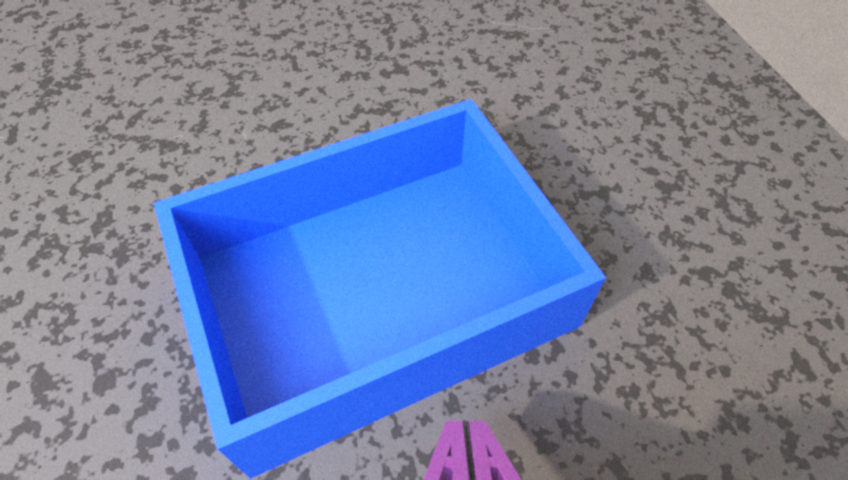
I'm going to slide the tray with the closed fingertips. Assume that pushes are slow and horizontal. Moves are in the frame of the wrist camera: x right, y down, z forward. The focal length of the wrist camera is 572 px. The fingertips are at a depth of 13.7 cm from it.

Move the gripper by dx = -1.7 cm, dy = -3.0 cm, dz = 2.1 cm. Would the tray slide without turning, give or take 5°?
Yes.

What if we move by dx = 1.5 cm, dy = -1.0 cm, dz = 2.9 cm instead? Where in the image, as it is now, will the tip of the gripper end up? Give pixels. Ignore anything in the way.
(511, 368)

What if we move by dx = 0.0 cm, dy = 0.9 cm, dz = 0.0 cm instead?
(465, 472)

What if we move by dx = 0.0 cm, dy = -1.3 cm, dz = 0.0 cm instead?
(465, 381)

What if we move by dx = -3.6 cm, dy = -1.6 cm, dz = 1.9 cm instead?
(326, 352)
